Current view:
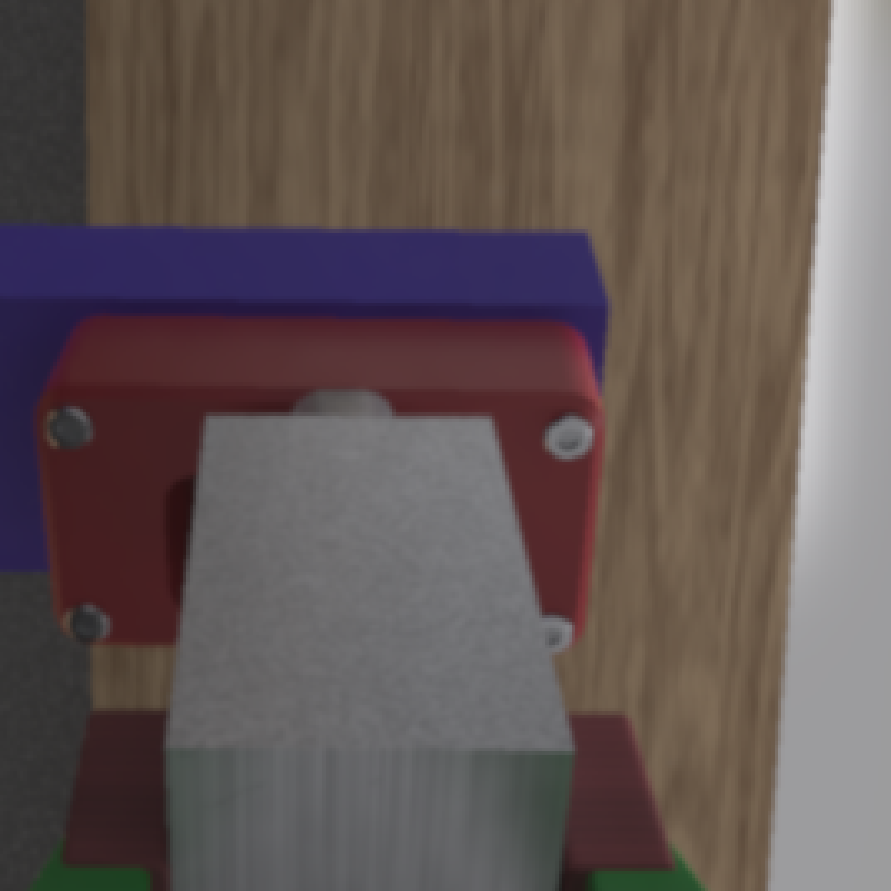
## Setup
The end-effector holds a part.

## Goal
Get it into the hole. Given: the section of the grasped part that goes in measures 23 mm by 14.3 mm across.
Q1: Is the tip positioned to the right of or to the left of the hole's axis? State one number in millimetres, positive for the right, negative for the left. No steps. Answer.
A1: 15.8
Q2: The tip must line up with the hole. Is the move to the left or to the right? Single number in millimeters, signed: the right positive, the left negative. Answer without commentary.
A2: -15.8
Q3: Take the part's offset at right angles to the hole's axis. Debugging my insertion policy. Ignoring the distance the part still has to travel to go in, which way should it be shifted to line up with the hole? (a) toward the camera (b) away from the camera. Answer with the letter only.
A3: b
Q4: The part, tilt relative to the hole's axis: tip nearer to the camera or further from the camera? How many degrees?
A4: 1° further
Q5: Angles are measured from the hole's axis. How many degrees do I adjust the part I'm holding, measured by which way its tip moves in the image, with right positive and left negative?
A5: 3°
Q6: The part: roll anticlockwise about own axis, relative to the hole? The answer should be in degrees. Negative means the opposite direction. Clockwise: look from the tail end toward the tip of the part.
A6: -1
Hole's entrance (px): (215, 548)
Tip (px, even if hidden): (341, 465)
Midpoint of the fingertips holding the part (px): (358, 772)
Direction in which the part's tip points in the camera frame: [0.00, -0.55, 0.84]
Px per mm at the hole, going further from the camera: 6.0
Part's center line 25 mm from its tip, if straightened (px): (334, 549)
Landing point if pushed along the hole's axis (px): (341, 455)
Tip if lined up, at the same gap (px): (213, 558)
